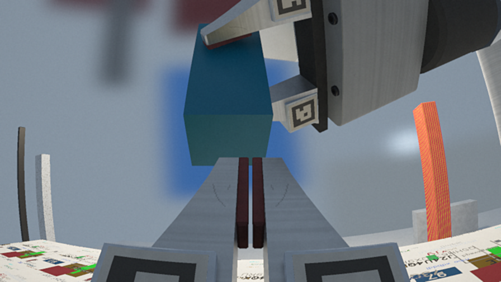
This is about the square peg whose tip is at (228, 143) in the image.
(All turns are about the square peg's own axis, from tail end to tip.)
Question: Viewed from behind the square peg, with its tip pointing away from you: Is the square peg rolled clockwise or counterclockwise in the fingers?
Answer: counterclockwise
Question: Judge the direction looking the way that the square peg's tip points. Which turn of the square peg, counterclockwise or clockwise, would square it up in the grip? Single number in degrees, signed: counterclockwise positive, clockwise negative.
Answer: -14
